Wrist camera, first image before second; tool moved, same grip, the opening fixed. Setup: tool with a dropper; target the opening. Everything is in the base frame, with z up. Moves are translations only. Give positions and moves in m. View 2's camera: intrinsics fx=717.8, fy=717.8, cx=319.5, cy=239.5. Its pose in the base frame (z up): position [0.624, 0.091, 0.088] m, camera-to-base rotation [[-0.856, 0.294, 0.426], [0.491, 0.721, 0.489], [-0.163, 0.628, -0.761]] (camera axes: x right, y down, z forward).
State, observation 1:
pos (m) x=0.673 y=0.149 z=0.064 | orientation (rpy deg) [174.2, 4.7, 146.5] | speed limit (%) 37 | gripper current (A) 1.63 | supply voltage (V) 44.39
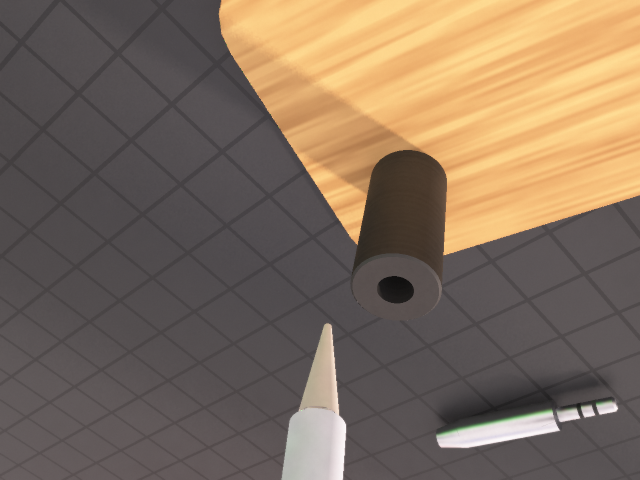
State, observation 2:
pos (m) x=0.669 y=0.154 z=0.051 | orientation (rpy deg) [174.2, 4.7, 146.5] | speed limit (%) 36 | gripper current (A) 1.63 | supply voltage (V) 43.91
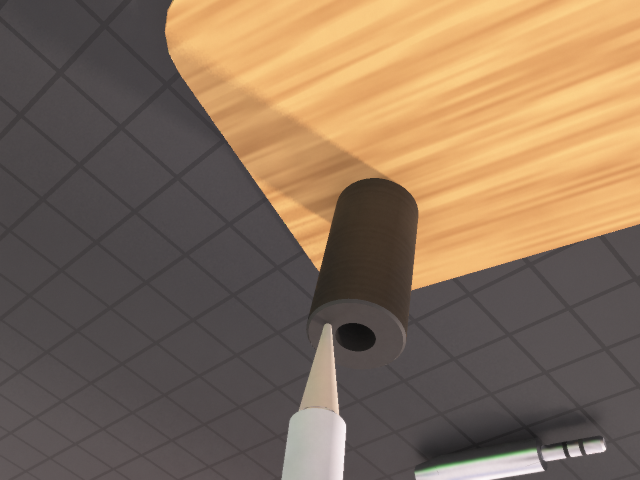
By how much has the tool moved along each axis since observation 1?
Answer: x=-0.004 y=0.005 z=-0.013
